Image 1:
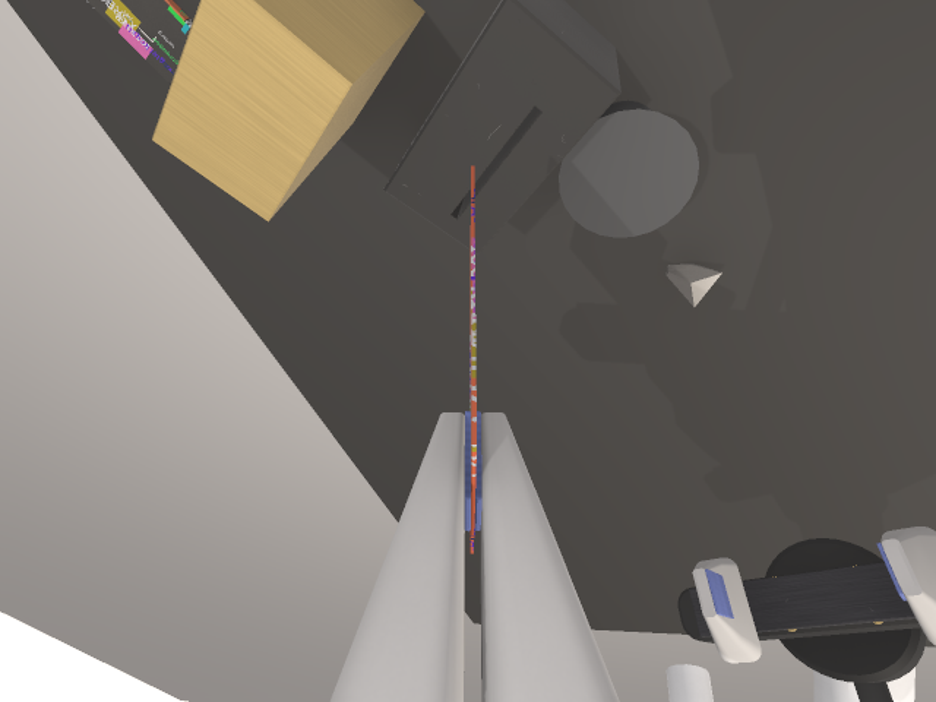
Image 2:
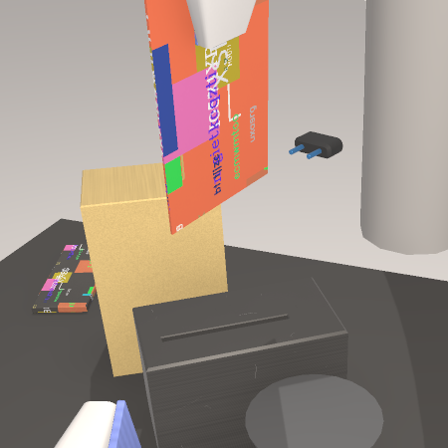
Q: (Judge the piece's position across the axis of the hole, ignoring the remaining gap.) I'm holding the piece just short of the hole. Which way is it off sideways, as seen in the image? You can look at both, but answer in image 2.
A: Right.

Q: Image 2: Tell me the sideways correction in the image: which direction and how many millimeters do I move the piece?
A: Left, 2 mm

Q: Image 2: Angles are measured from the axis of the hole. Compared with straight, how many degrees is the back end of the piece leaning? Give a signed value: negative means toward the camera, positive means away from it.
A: -12°

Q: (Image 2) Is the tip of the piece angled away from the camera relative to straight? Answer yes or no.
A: yes

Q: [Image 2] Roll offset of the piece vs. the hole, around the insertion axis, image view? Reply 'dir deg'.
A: ccw 34

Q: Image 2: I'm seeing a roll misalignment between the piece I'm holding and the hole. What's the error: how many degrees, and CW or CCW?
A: 34° CCW

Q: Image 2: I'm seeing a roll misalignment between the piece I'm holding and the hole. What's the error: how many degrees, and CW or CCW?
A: 34° CCW
